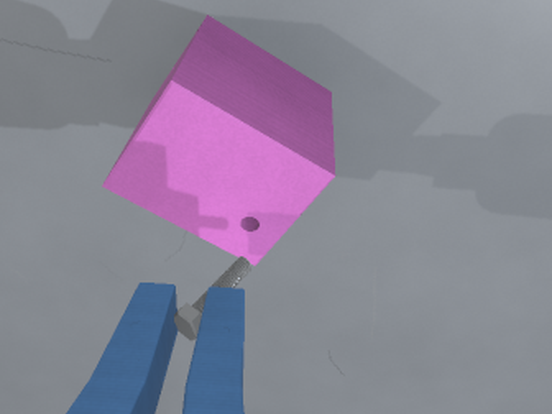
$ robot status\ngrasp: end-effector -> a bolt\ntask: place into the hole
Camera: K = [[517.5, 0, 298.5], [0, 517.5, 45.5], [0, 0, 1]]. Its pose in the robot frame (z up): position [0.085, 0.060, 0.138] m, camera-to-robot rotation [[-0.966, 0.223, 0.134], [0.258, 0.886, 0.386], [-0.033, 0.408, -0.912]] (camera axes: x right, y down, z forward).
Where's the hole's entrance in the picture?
(249, 224)

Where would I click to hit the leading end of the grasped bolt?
(245, 263)

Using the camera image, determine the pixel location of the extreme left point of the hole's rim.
(240, 222)

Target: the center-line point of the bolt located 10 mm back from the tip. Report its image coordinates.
(215, 294)

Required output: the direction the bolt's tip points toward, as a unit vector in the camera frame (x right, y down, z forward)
[0.56, -0.35, 0.75]

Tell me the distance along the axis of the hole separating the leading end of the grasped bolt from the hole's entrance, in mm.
10.6

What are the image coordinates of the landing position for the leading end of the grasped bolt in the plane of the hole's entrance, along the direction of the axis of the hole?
(250, 229)

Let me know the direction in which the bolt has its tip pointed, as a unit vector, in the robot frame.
[-0.52, 0.13, -0.85]

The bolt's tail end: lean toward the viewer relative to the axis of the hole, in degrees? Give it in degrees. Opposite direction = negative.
-7

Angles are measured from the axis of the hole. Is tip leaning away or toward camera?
toward

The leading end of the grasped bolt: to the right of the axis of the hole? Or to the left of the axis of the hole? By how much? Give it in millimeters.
0.4 mm right

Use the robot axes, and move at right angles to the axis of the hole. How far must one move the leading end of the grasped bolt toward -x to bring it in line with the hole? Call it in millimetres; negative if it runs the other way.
+0.2

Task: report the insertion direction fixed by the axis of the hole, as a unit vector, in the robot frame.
[0.00, 0.00, -1.00]

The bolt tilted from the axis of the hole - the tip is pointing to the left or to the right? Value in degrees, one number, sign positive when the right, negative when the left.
+31

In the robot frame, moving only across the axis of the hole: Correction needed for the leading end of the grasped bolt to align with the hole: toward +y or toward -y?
-y

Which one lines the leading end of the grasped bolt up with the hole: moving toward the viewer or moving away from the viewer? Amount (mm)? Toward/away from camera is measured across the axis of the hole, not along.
1.5 mm toward

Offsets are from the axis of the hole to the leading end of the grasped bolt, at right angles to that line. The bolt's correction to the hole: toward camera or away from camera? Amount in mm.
Toward camera, 1.5 mm.

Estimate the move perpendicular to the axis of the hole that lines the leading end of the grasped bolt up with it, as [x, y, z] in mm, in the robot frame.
[-0.2, -1.5, 0.0]
